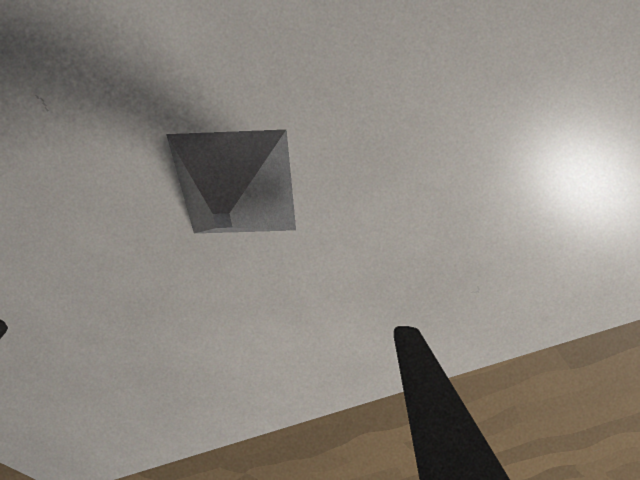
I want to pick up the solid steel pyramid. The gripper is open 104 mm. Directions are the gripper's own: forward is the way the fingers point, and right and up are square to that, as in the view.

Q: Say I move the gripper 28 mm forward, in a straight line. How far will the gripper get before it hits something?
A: All the way

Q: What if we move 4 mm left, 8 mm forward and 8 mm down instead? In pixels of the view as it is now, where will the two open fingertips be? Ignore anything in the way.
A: [21, 322] and [372, 329]

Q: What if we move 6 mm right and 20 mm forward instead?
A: [68, 277] and [404, 283]

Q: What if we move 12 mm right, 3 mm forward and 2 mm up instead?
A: [55, 313] and [437, 320]
